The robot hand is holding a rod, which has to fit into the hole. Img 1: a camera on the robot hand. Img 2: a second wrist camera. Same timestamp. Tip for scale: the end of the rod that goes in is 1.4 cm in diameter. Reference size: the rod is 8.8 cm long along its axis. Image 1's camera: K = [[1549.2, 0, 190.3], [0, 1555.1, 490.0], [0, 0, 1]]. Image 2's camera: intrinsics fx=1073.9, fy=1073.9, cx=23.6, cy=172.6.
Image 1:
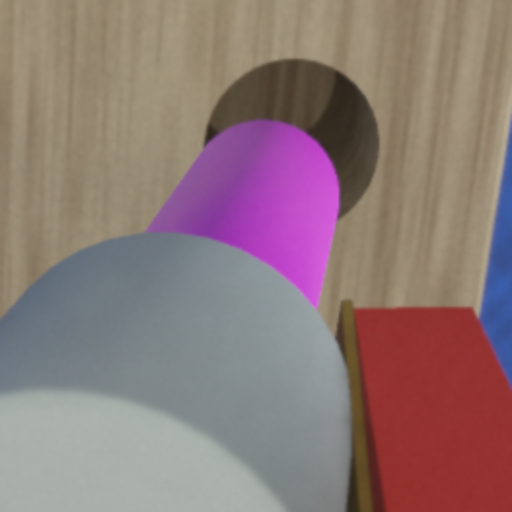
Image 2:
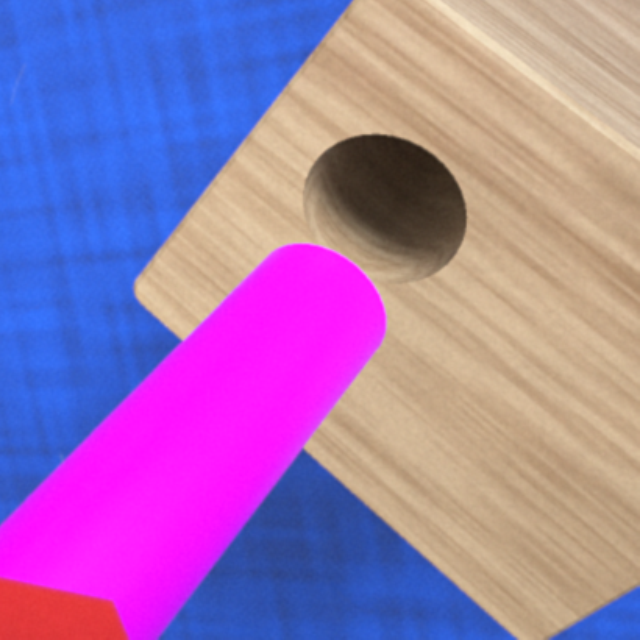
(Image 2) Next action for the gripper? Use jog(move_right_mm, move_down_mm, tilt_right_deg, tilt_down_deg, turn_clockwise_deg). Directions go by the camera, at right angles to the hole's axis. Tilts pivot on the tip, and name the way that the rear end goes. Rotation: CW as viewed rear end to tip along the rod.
jog(1.0, -3.9, 6, -7, 0)
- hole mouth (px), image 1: [291, 148]
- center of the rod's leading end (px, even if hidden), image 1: [263, 196]
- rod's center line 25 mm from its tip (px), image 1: [234, 262]
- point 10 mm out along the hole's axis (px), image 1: [300, 172]
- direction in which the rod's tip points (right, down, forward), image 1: [0.13, -0.38, 0.92]
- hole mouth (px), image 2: [381, 210]
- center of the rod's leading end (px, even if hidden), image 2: [322, 300]
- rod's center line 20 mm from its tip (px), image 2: [222, 414]
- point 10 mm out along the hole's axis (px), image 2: [353, 246]
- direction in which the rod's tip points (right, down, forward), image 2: [0.62, -0.43, 0.65]
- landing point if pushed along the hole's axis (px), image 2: [368, 239]
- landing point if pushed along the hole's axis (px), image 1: [252, 157]
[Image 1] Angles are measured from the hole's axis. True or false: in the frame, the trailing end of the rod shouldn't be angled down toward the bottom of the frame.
False
